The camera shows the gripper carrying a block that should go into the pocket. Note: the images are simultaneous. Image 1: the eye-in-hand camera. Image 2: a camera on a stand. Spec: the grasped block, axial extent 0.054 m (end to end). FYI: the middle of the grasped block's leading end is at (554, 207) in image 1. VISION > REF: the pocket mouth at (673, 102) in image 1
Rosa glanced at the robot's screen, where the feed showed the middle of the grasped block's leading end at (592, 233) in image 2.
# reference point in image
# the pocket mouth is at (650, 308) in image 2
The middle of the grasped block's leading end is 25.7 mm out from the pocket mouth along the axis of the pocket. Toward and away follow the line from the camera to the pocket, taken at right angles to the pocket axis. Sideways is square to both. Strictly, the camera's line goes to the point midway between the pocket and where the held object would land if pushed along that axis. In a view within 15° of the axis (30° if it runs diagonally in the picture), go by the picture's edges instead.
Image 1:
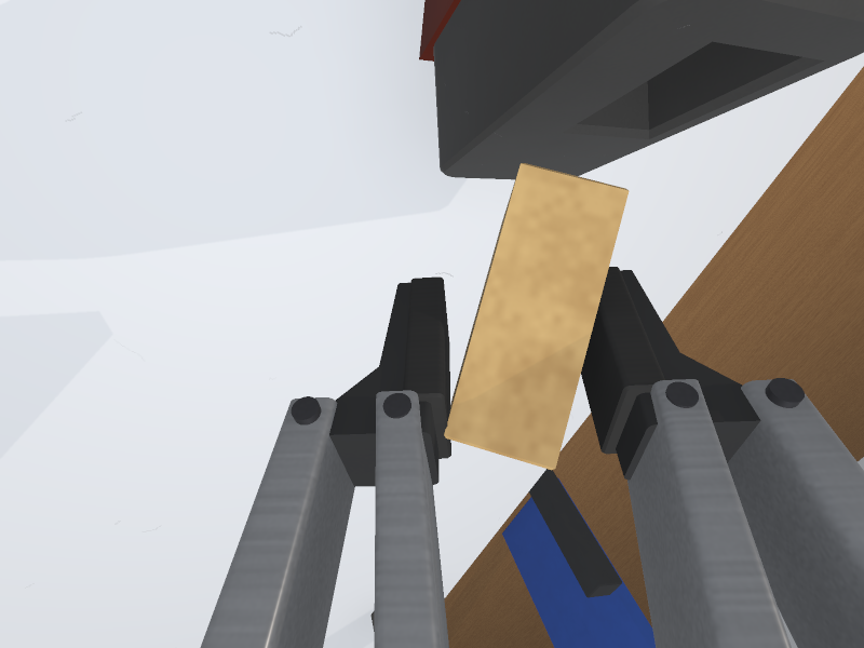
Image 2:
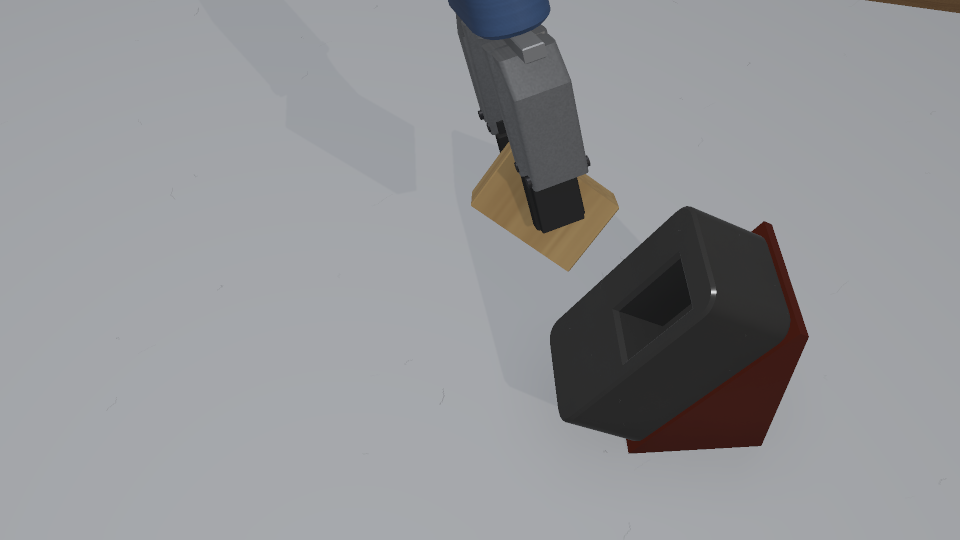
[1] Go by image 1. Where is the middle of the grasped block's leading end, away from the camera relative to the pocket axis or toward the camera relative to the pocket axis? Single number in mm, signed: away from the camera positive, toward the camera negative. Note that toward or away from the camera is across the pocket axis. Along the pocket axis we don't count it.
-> -21.9
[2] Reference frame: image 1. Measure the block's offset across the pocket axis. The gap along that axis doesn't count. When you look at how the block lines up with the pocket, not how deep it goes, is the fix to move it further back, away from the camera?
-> Yes
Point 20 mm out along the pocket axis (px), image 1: (675, 184)
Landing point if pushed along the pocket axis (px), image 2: (636, 250)
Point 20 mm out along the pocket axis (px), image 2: (614, 296)
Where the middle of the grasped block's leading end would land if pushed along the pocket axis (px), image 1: (549, 91)
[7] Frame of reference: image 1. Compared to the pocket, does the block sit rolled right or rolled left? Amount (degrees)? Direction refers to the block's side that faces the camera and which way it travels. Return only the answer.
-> Left, 23.0°
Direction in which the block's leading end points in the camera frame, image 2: [0.82, 0.54, 0.19]
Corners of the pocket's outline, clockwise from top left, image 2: (615, 310), (677, 256), (689, 307), (624, 359)
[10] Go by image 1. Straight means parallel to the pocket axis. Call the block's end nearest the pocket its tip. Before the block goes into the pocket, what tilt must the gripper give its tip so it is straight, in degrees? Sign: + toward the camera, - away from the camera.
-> +13.8°
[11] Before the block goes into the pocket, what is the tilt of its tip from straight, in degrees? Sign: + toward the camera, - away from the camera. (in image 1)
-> -13.8°
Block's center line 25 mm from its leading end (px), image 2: (547, 202)
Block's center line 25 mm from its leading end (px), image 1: (525, 312)
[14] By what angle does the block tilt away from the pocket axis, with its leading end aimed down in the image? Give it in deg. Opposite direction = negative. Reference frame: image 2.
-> +13.7
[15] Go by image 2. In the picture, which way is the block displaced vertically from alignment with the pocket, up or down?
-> Up
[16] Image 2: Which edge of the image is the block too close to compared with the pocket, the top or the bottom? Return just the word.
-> top
